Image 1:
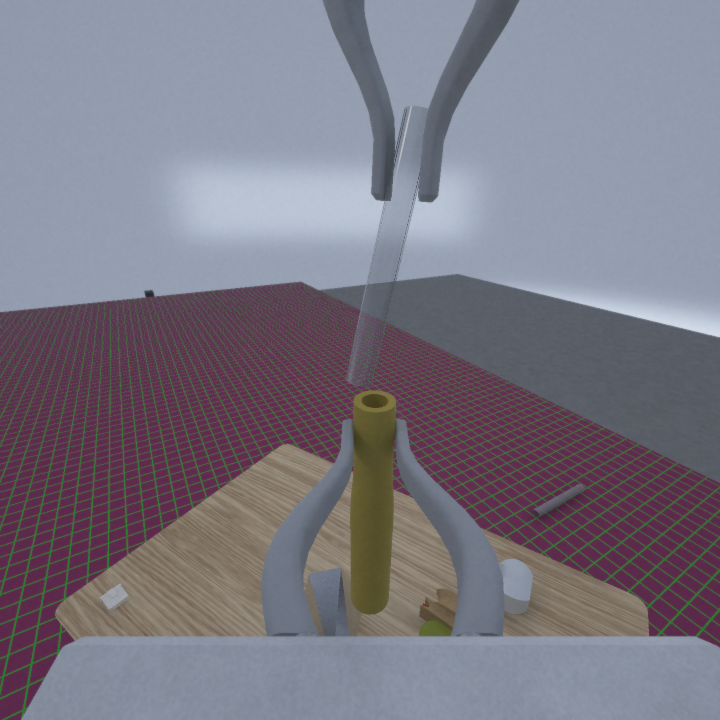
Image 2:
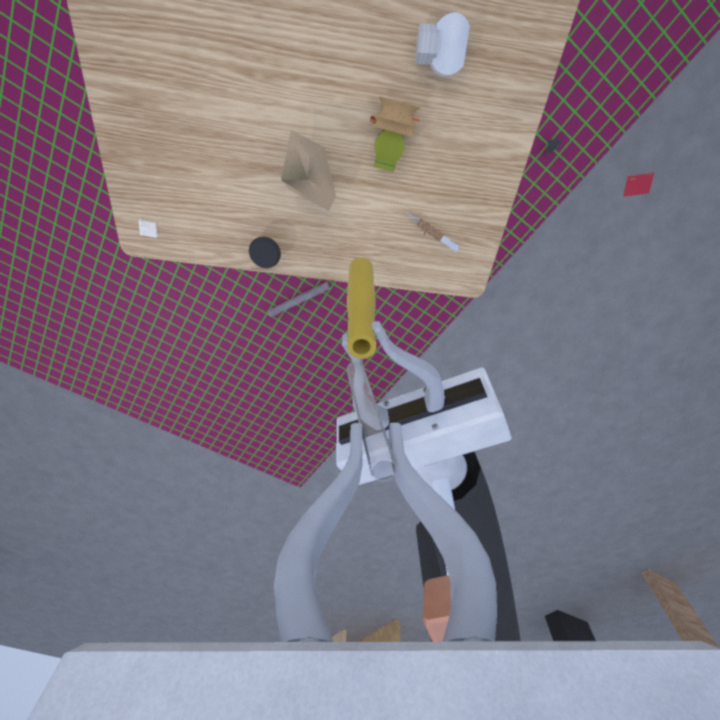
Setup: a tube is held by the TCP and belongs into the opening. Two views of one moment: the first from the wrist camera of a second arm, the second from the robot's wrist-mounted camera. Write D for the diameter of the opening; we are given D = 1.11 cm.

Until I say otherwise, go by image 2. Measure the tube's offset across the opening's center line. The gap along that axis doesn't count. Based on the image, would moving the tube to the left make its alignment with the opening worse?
Yes
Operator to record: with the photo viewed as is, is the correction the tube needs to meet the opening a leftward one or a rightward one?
Rightward
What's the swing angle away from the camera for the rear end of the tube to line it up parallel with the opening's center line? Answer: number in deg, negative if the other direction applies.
+12.7
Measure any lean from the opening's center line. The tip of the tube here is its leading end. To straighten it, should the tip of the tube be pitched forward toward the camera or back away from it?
The tip should be pitched forward toward the camera.
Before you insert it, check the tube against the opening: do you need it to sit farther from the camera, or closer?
Closer
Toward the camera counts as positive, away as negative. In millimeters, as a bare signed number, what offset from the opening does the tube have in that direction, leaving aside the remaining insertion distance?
-8
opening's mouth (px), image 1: [374, 400]
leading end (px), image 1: [358, 381]
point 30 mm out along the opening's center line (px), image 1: [376, 331]
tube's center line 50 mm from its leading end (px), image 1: [388, 248]
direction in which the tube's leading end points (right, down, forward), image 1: [-0.21, 0.94, 0.28]
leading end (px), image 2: [355, 369]
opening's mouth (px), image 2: [361, 346]
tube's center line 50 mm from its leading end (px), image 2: [367, 412]
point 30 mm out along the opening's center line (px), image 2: [361, 377]
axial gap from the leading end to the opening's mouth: 12 mm
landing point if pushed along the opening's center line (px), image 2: [355, 357]
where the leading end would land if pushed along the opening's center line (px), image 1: [358, 407]
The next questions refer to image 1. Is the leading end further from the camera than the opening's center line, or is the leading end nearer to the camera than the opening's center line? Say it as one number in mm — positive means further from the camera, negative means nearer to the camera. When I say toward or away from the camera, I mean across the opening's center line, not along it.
-6
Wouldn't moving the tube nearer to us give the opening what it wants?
No
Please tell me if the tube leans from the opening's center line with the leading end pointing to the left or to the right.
left
